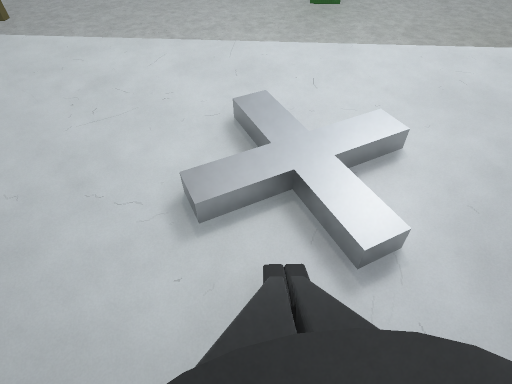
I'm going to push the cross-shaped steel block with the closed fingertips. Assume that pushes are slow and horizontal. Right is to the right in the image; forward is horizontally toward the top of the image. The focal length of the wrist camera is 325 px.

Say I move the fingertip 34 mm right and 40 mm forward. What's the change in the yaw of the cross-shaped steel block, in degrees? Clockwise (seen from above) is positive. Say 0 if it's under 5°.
-17

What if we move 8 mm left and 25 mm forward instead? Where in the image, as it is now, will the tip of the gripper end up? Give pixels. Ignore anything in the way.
(263, 228)

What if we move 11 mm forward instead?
(282, 252)

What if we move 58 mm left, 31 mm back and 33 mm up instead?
(88, 316)
